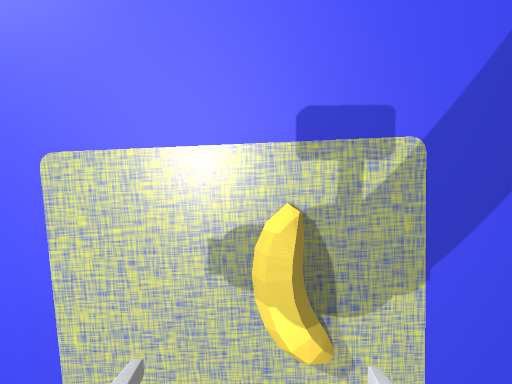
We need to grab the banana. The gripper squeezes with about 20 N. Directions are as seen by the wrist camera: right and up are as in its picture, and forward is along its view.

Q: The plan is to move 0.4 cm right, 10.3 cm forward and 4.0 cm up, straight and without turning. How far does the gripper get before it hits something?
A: All the way

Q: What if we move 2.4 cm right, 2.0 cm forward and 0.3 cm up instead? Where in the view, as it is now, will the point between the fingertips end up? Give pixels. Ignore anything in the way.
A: (319, 337)

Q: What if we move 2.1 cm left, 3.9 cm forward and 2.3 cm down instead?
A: (204, 383)
